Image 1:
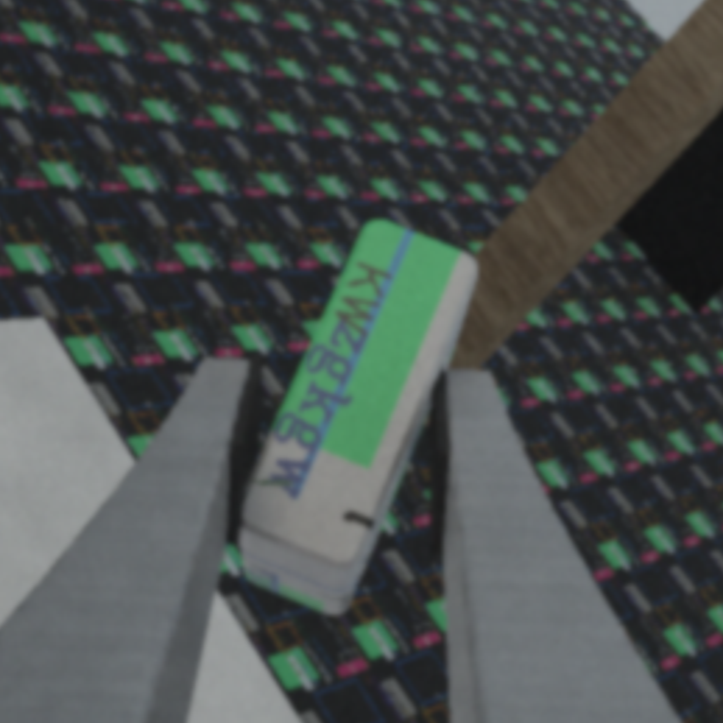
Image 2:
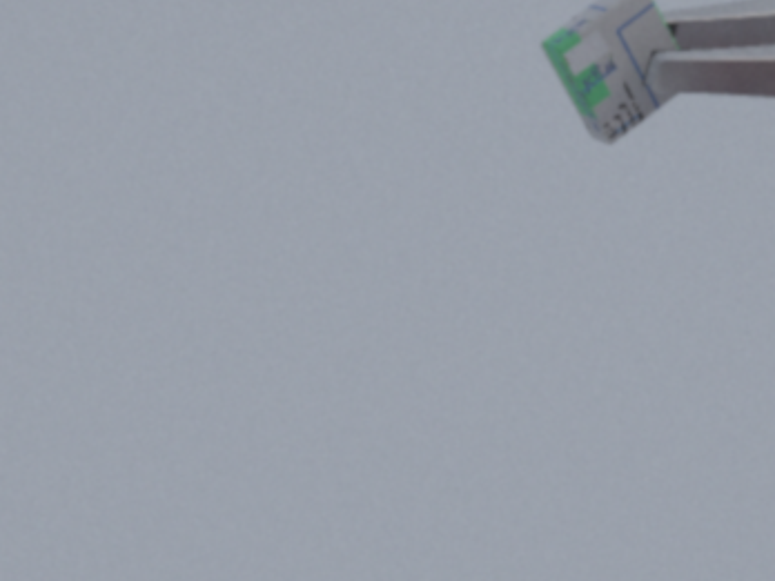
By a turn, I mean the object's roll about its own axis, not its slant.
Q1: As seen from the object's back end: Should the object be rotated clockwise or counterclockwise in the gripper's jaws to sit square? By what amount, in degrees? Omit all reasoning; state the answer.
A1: counterclockwise, 20°
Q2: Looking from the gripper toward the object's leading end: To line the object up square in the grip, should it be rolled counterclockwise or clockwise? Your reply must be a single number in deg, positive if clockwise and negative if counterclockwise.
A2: -20
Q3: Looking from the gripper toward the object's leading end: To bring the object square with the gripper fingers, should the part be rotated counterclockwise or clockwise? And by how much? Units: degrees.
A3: counterclockwise, 20°
